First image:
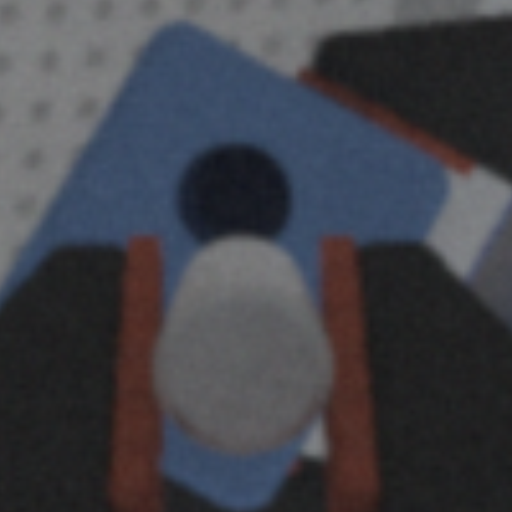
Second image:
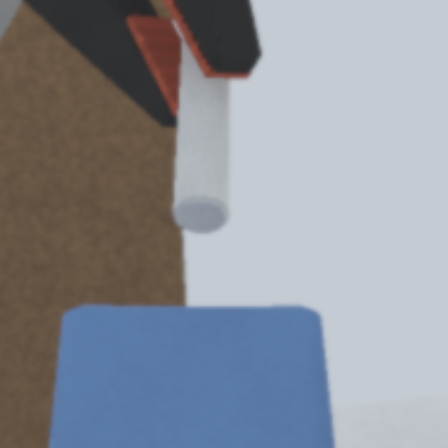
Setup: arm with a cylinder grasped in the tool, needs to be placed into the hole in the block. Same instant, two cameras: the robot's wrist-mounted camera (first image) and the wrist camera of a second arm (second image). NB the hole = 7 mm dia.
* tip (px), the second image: (201, 218)
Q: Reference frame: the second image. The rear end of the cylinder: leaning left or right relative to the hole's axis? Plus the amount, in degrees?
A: right, 1 deg
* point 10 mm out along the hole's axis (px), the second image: (232, 293)
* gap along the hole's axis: 18.2 mm
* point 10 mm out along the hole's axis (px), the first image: (224, 204)
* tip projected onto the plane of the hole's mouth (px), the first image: (257, 275)
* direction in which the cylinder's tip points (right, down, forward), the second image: [-0.02, 0.68, -0.73]
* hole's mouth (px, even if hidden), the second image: (234, 365)
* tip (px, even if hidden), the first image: (242, 298)
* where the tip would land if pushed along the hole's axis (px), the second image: (202, 346)
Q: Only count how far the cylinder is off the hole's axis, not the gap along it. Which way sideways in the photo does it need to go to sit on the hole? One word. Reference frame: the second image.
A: right
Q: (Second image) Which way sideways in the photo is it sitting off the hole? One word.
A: left
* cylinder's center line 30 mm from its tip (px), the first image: (242, 358)
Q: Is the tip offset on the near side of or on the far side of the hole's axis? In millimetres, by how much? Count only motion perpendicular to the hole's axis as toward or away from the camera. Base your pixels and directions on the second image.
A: near side, 3.7 mm
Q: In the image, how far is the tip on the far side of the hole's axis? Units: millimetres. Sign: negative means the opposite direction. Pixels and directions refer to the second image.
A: -3.7
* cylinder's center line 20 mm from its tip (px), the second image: (204, 101)
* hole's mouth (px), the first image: (234, 199)
